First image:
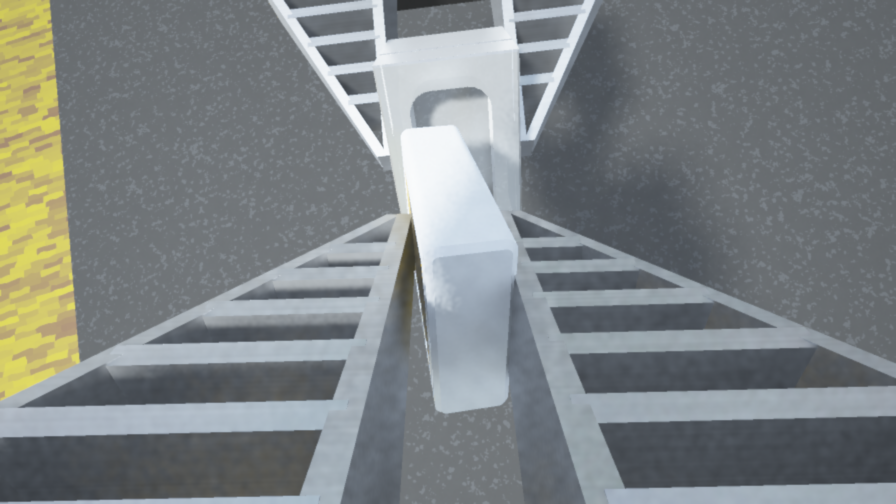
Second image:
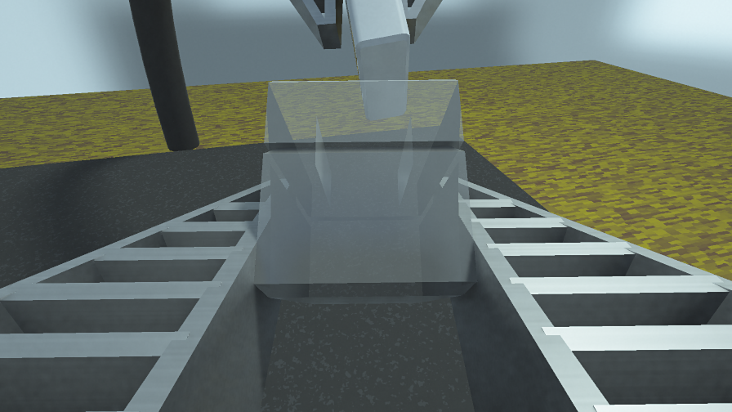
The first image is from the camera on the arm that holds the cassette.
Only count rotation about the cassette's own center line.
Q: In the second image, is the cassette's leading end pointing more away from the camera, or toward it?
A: toward
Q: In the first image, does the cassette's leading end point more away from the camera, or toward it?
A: away
